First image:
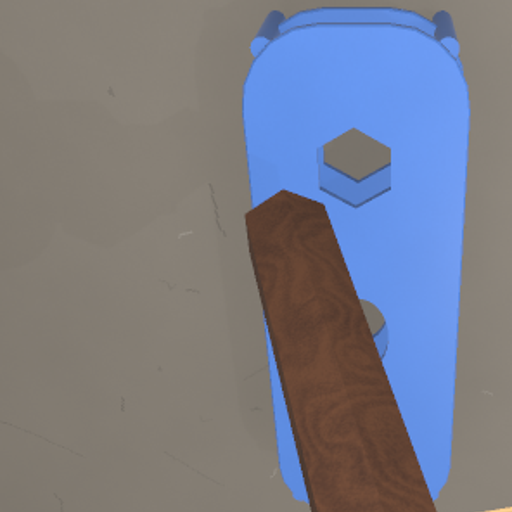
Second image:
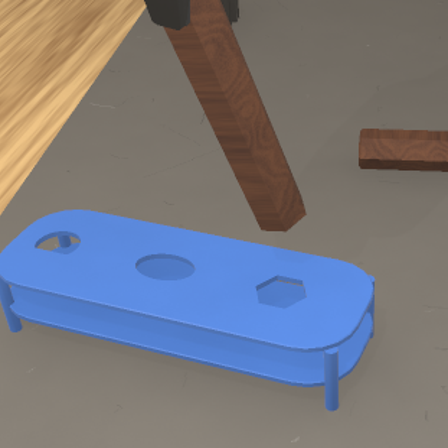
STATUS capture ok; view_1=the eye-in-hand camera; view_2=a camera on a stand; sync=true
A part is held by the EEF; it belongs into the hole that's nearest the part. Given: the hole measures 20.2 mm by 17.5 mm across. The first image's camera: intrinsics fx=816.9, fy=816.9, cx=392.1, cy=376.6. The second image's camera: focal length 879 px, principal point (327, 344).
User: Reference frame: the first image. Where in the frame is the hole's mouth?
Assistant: (354, 169)
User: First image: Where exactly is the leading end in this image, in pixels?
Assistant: (285, 225)
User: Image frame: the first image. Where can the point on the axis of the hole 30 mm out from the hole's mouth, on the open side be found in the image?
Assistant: (349, 222)
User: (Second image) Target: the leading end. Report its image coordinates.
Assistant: (282, 215)
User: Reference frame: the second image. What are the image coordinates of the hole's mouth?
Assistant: (281, 291)
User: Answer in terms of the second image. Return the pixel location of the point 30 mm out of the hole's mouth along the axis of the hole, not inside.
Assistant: (276, 222)
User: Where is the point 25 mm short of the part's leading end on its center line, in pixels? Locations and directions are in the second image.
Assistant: (259, 164)
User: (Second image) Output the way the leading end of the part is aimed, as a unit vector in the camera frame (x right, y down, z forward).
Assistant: [0.27, 0.59, 0.76]
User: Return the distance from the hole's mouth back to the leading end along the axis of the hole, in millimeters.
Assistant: 22.8
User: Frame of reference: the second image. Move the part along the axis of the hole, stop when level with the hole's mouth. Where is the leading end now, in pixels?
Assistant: (285, 267)
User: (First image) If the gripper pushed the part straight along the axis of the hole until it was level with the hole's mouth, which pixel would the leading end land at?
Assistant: (295, 184)
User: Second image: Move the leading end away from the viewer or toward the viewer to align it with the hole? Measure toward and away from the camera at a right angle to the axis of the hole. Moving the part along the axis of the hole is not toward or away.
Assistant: Toward
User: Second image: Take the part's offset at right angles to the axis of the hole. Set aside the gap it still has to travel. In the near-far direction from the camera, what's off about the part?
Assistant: It's too far from the camera.
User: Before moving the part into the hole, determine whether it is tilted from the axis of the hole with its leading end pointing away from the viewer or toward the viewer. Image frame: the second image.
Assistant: Away
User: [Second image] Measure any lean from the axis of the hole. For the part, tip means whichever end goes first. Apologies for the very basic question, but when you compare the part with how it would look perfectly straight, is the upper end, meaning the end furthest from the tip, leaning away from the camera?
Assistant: No
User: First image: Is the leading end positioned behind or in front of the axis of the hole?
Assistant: Behind
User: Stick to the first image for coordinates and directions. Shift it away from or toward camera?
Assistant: Toward
